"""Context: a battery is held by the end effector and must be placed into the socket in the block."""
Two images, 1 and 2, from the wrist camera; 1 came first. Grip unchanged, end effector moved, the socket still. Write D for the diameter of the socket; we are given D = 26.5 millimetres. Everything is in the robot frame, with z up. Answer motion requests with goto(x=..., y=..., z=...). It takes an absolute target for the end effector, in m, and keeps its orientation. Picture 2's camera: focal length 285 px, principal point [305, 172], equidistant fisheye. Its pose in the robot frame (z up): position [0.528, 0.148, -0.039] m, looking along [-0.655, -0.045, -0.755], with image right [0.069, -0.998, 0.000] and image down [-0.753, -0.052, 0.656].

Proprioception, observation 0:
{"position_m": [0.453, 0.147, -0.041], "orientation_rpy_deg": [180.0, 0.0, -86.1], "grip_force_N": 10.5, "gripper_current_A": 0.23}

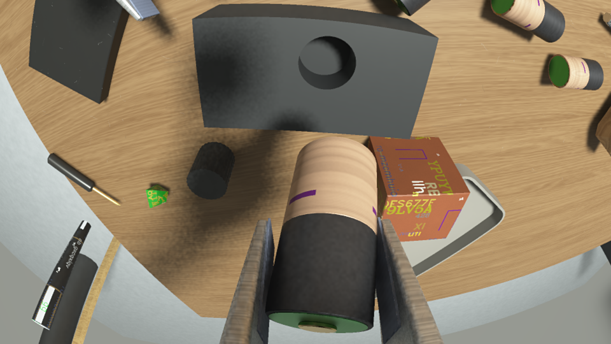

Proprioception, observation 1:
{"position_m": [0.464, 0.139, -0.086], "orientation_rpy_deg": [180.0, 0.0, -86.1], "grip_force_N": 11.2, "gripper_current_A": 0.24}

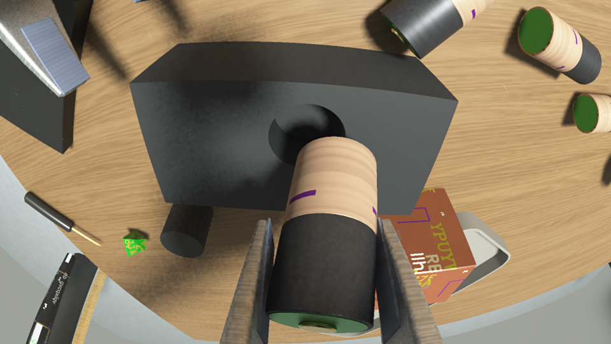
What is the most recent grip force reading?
11.2 N
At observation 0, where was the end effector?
[0.453, 0.147, -0.041]
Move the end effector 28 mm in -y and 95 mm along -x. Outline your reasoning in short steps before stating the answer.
Now at [0.464, 0.139, -0.086]
Move by [-0.095, -0.028, 0.000]
x: 0.464 - 0.095 = 0.369
y: 0.139 - 0.028 = 0.111
z: -0.086 + 0.000 = -0.086
So: goto(x=0.369, y=0.111, z=-0.086)
